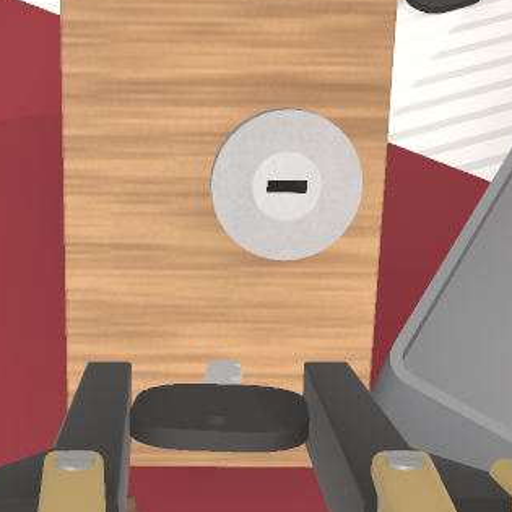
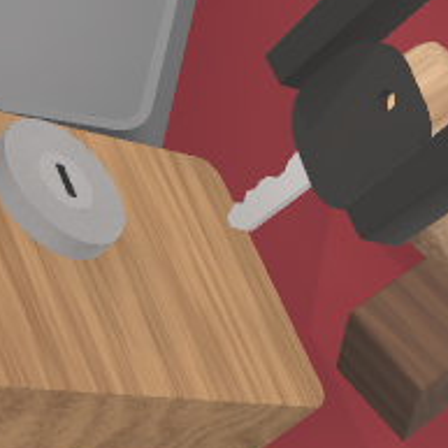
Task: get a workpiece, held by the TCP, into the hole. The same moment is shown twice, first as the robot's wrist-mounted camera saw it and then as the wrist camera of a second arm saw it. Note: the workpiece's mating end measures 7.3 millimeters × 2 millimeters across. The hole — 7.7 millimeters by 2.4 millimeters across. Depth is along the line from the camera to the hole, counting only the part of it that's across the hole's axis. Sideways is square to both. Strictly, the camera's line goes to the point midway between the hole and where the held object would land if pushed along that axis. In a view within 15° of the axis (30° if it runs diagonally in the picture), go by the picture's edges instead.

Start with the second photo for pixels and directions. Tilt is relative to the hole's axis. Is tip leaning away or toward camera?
away
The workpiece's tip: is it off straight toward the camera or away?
Away, by 8°.
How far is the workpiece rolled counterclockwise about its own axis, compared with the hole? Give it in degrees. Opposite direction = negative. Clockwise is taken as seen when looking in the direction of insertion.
1
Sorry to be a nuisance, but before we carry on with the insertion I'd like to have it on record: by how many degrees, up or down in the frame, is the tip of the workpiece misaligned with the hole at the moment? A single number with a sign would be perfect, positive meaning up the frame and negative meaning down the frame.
+2°
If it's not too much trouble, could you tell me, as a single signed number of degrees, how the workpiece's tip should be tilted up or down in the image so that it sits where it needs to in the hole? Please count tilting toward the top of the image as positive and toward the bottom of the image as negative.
-2°
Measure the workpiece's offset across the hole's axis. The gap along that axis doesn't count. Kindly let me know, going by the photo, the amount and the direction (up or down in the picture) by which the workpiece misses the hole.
Down, 26.8 mm
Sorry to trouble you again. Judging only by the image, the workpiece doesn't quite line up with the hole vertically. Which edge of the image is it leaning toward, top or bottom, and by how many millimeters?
Bottom, 26.8 mm
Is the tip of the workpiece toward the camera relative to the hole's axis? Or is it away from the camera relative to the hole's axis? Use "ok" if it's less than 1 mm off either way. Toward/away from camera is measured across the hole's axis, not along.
Away
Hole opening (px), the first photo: (286, 186)
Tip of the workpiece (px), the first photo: (227, 364)
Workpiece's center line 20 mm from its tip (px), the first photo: (223, 390)
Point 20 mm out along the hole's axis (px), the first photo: (301, 203)
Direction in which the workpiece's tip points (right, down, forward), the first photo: [0.10, -0.16, 0.98]
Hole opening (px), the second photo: (65, 180)
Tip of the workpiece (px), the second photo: (232, 222)
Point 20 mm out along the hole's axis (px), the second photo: (136, 115)
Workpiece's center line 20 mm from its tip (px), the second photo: (302, 168)
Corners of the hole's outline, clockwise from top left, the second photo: (54, 163), (63, 164), (77, 197), (68, 196)
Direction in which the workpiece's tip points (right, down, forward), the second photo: [-0.60, 0.46, 0.65]
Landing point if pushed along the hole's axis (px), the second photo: (201, 248)
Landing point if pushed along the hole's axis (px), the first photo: (224, 349)
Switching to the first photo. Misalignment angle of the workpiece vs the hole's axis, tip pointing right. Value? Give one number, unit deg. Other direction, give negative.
6
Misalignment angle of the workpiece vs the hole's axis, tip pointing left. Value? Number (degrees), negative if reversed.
-6
